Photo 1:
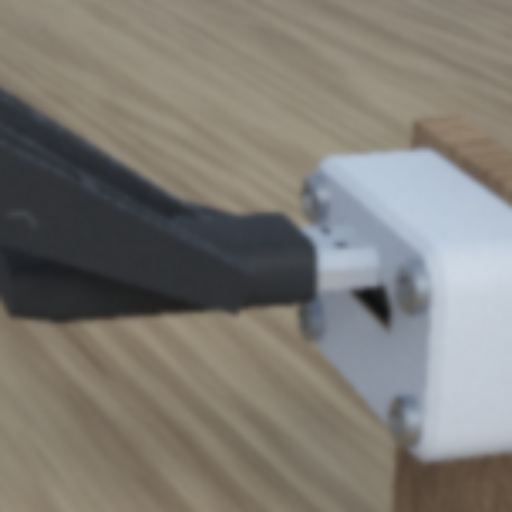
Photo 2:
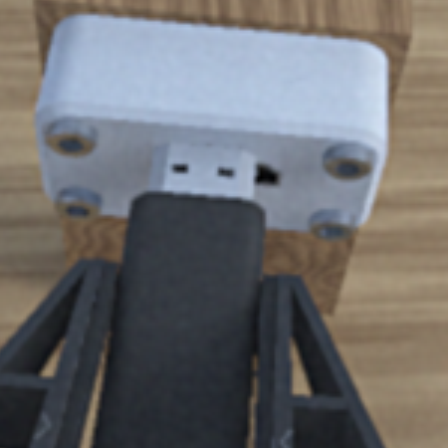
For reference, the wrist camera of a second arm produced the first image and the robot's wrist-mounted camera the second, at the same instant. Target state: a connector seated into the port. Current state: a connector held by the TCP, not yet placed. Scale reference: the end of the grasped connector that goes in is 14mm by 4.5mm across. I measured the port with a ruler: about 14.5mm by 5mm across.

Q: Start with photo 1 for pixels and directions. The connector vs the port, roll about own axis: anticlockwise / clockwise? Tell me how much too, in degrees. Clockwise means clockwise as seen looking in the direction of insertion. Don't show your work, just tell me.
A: 0°

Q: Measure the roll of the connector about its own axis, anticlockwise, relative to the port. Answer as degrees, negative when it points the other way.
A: 0

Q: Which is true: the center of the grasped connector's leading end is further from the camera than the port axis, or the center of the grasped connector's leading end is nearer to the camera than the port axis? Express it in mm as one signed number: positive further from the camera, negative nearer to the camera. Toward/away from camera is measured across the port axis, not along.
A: 1.3

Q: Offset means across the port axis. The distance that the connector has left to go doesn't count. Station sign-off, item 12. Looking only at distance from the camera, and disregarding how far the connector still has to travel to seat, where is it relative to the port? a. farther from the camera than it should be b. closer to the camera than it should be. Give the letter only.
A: a

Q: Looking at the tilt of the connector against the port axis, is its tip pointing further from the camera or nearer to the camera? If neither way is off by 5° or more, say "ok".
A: ok

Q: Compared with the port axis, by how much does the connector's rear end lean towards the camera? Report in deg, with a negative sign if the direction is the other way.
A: 0
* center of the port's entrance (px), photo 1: (371, 293)
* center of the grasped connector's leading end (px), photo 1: (363, 252)
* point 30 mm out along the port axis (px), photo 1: (149, 314)
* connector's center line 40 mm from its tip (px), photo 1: (65, 273)
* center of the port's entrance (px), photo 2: (226, 171)
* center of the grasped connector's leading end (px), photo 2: (205, 153)
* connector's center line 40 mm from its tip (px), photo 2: (170, 445)
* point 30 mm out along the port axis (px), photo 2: (205, 378)
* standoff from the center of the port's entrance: 0.2 mm
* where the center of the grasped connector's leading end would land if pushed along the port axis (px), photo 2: (205, 151)
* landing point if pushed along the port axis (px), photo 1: (364, 252)
